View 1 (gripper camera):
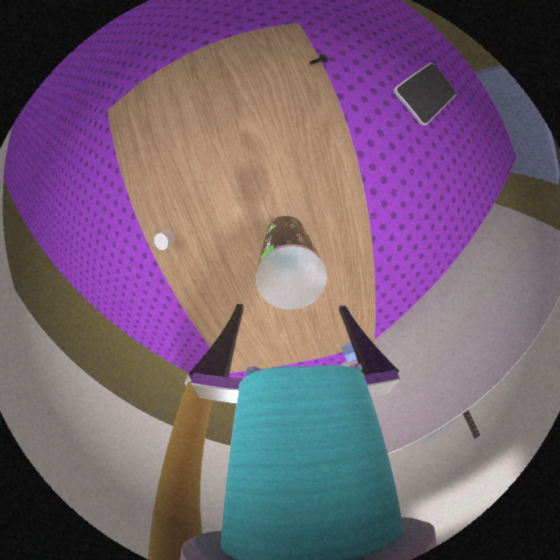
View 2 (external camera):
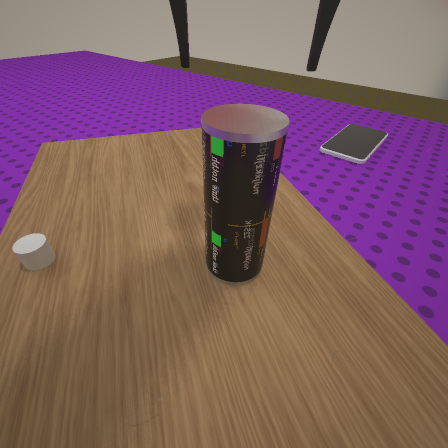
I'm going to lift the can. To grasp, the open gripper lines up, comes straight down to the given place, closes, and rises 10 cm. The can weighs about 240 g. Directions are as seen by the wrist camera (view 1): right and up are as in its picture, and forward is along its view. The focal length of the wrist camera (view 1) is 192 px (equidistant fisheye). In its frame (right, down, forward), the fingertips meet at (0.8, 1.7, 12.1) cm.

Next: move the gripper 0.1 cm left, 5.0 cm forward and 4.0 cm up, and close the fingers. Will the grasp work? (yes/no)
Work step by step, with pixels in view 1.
Open fingertips: (253, 254) and (322, 256)
Their height above the table: 9.8 cm
Way in: clear.
The fingers overlap it by 3.6 cm from their tips.
Width at the pads: 5.2 cm
Once gripped, the pads press on it about 5° from head-on.
Weight: about 240 g
Center of mass: (287, 250), 0.6 cm horizontally from the middle of where it's gripped
The pads can hold that.
Answer: yes

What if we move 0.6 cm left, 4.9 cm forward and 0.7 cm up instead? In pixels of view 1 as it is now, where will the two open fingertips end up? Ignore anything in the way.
(247, 291) and (317, 292)

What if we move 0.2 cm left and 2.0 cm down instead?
(241, 336) and (334, 337)

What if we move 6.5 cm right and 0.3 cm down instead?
(343, 310) and (415, 307)
